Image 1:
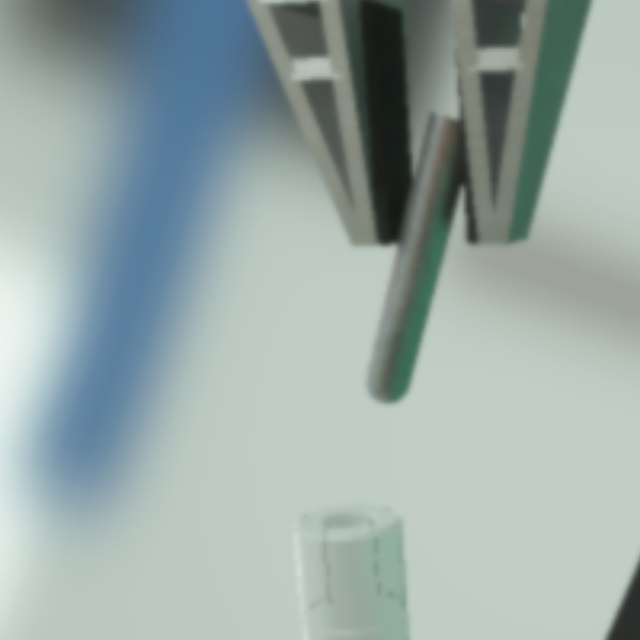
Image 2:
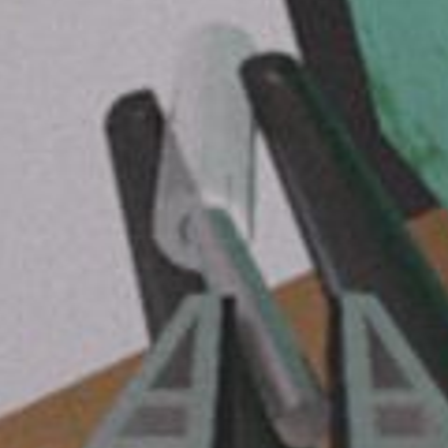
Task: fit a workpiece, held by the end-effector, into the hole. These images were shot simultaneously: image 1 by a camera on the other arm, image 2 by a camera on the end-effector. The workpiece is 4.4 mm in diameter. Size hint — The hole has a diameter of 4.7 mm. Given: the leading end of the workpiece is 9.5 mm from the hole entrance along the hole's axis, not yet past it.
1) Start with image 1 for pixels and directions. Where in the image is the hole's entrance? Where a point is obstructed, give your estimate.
(348, 519)
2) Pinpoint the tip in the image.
(382, 402)
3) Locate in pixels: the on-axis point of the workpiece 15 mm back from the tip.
(419, 254)
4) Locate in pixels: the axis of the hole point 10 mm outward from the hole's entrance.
(339, 413)
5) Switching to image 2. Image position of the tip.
(203, 217)
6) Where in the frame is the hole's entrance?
(203, 230)
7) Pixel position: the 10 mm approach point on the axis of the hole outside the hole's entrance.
(198, 294)
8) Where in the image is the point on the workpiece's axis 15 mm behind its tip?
(255, 319)
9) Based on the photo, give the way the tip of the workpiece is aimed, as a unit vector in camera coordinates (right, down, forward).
[-0.32, -0.35, 0.88]
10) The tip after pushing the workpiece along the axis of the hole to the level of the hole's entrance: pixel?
(208, 160)
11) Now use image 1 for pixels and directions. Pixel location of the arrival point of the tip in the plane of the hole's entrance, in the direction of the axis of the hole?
(388, 494)
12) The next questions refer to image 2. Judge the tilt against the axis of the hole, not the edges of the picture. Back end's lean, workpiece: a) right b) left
a
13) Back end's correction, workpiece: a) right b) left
b
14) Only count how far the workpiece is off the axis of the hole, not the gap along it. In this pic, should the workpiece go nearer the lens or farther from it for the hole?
Farther
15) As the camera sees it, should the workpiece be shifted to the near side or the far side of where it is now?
the far side
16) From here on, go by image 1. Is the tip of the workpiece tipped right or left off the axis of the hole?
left
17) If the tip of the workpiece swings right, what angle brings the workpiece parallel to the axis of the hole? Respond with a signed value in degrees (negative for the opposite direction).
+17
